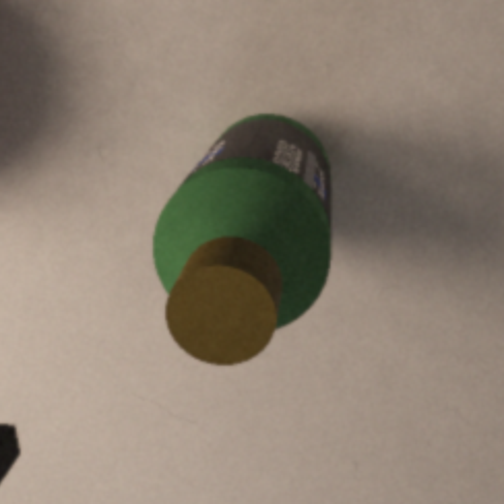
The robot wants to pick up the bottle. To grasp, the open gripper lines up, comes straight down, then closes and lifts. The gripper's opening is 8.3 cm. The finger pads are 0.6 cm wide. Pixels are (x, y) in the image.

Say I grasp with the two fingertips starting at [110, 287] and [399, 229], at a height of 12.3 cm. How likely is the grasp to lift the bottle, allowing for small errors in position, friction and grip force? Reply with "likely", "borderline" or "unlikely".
borderline
